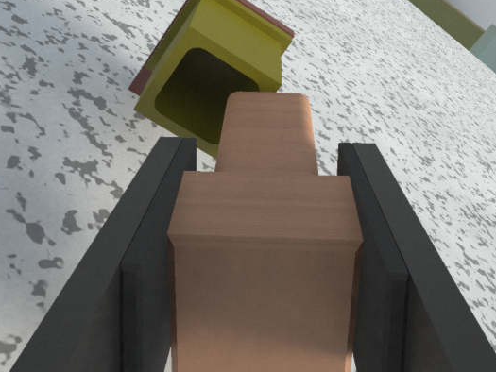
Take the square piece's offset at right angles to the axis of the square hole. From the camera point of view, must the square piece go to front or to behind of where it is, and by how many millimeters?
To front, 4.3 mm
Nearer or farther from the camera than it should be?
farther
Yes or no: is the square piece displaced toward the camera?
No
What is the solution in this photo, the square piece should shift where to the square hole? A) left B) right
A
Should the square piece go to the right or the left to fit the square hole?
It should go to the left.
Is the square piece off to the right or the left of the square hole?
It's off to the right.
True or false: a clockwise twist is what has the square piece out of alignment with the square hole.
False
